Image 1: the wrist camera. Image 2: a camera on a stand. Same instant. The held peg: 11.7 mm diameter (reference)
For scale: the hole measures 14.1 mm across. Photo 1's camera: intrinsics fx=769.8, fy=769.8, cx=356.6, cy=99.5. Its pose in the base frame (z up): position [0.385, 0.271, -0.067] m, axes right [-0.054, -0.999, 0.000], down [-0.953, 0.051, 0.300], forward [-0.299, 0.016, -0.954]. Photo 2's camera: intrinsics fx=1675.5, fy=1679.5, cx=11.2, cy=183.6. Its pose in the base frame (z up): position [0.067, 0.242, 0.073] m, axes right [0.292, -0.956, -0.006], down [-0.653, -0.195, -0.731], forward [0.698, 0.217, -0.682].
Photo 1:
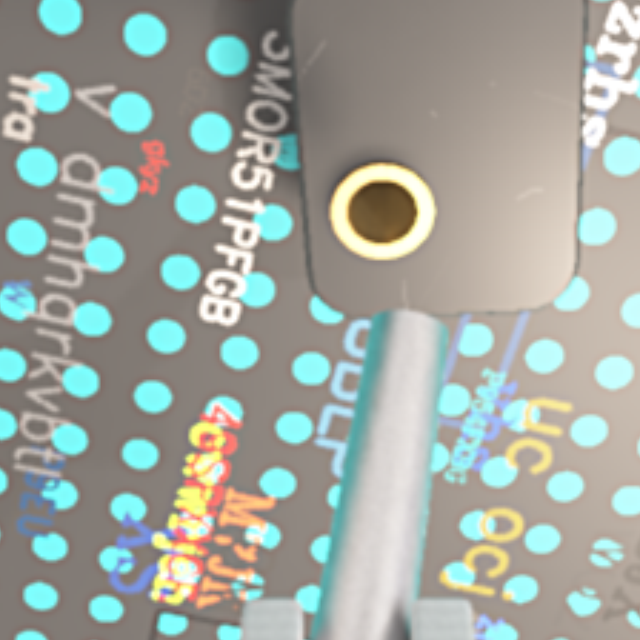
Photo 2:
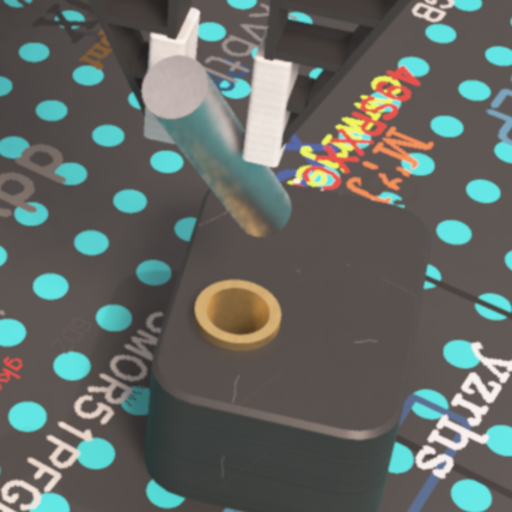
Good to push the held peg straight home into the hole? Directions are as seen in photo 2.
No. Swing the held peg's rear end 15 degrees right and 30 degrees away from the camera, pivoting on its leading end. Move the held peg 2.5 mm left and 2.9 mm away from the camera. Then guide it straight in.
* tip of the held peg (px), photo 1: (409, 328)
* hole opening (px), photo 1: (382, 212)
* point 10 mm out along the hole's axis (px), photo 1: (384, 237)
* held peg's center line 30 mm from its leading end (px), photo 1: (374, 556)
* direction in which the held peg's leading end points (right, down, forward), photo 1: [0.19, -0.74, 0.65]
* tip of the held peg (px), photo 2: (263, 209)
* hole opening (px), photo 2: (237, 311)
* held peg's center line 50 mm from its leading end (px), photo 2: (199, 121)
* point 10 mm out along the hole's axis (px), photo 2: (241, 279)
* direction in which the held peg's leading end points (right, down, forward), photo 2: [0.36, 0.33, 0.87]
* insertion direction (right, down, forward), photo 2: [0.01, 0.73, 0.68]
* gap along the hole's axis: 34.1 mm
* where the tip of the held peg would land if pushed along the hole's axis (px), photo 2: (248, 322)
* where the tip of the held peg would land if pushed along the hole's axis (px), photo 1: (397, 224)
